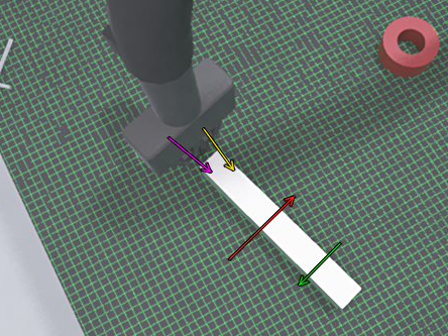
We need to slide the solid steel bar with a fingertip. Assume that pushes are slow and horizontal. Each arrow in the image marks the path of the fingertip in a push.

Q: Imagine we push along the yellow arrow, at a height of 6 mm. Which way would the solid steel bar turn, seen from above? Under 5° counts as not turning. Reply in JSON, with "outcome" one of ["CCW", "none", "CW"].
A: {"outcome": "none"}
